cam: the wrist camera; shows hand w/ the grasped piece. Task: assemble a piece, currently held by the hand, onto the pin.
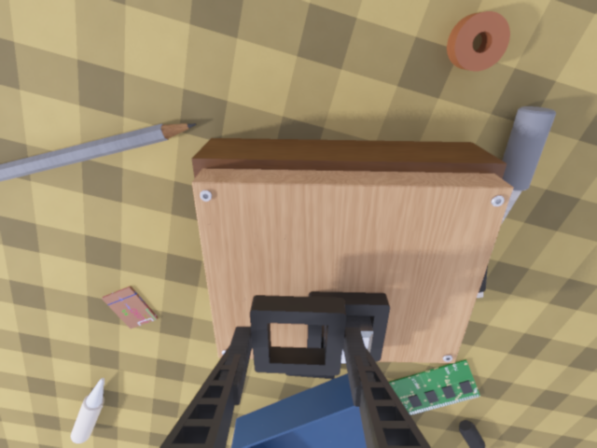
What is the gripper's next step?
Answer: Shift the piece 22.1 mm right and 16.5 mm to the far side. Then guide it straight on.

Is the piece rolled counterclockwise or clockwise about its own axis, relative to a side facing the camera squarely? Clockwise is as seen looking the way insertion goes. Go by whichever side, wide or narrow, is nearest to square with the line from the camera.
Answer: Counterclockwise
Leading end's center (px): (298, 328)
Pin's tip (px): (348, 350)
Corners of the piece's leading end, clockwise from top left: (252, 294), (344, 297), (338, 358), (257, 355)
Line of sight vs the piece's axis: 48 degrees
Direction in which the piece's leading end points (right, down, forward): [0.03, -0.50, 0.87]
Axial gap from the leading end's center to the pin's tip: 1.0 mm
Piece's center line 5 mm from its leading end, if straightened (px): (297, 337)
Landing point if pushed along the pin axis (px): (298, 326)
